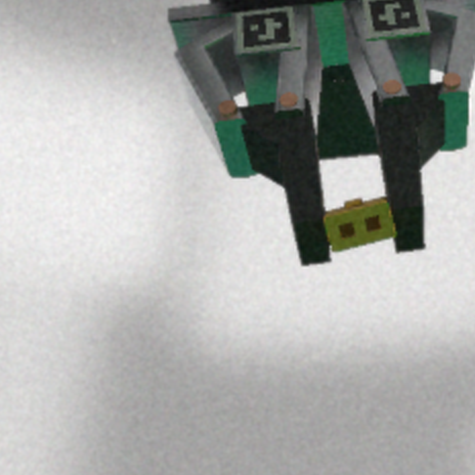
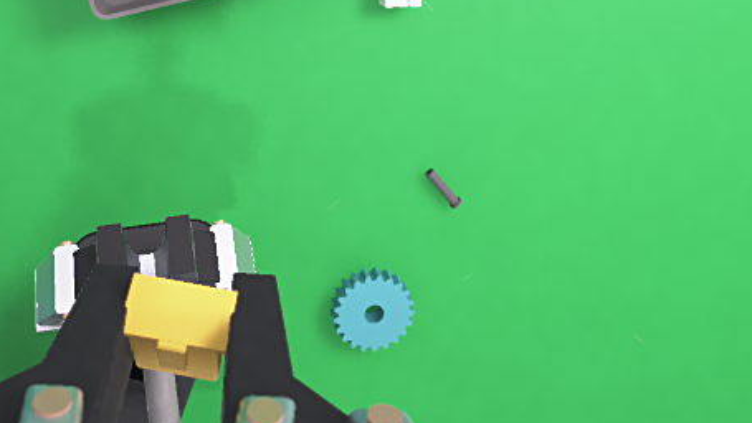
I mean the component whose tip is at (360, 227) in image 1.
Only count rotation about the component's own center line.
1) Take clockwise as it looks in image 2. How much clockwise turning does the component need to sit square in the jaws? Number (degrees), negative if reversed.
-7
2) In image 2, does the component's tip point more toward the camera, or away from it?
away
